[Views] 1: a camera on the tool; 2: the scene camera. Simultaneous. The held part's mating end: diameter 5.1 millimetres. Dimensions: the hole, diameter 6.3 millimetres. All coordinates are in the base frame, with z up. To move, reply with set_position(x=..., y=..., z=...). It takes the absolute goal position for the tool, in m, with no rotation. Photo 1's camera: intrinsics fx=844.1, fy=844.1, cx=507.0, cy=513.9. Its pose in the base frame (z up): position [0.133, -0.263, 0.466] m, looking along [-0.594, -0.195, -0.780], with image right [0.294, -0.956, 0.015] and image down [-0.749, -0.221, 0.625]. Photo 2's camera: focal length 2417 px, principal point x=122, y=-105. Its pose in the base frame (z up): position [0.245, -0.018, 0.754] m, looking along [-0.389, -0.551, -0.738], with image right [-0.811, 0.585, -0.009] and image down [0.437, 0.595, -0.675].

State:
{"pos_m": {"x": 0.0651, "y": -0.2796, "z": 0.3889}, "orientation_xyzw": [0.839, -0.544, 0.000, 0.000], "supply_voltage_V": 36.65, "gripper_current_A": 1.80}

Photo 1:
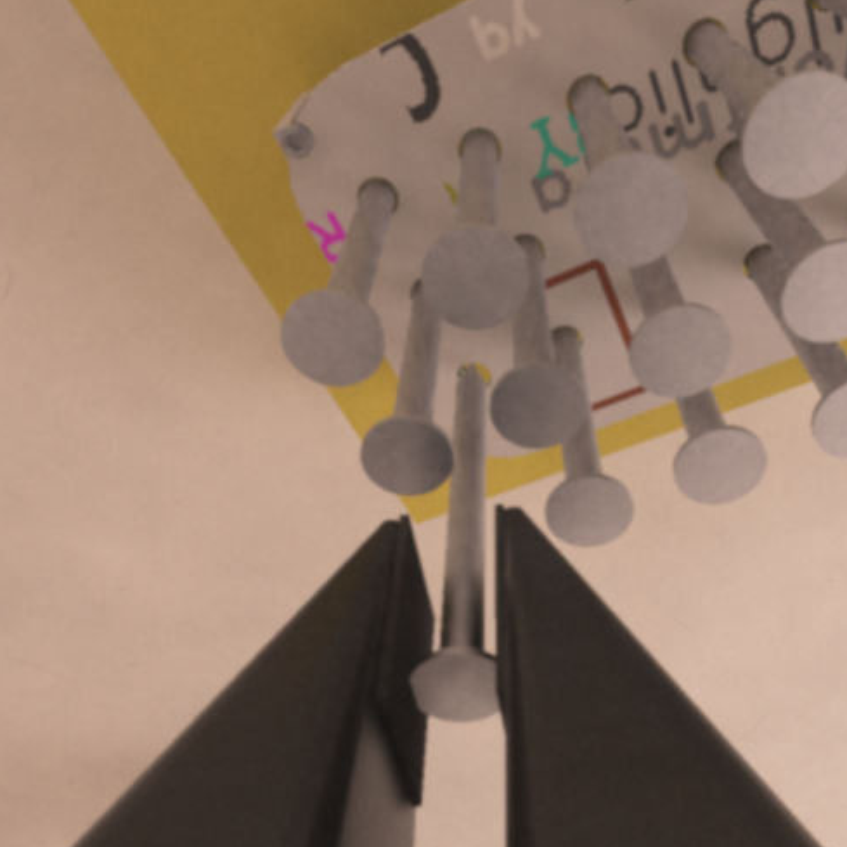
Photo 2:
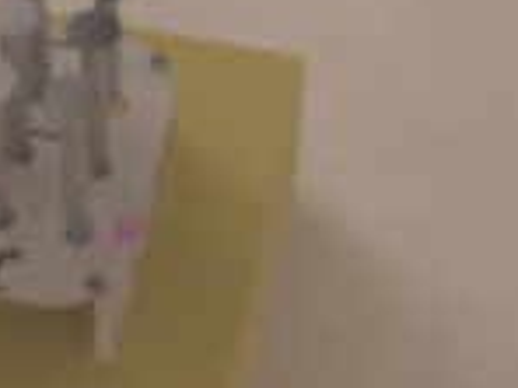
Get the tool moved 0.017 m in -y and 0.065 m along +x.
set_position(x=0.1301, y=-0.2966, z=0.3889)
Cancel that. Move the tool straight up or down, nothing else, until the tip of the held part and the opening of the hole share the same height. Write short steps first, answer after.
Now at {"x": 0.0651, "y": -0.2796, "z": 0.3889}
Move by {"x": 0.0000, "y": 0.0000, "z": -0.0002}
x: 0.0651 + 0.0000 = 0.0651
y: -0.2796 + 0.0000 = -0.2796
z: 0.3889 - 0.0002 = 0.3887
Answer: set_position(x=0.0651, y=-0.2796, z=0.3887)
